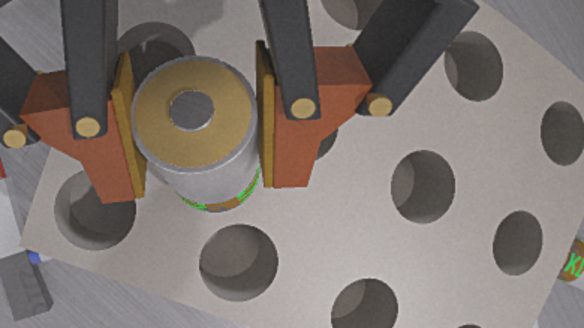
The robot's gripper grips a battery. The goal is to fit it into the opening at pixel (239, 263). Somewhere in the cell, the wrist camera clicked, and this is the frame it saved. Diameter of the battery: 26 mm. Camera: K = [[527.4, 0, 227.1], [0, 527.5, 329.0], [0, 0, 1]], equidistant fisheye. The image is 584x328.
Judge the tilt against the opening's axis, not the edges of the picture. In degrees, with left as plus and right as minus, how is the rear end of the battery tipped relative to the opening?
+11.2°

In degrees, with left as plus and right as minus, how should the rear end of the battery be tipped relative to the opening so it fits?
-11.2°

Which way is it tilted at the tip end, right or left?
right

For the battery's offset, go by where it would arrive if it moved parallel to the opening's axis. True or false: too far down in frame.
False

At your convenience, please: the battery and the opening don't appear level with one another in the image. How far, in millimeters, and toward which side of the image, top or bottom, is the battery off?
Toward the top, 32.0 mm

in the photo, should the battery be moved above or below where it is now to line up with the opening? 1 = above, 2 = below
2

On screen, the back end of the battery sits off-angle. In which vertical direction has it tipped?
Up

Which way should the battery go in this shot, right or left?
It should go right.

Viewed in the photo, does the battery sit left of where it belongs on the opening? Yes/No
Yes
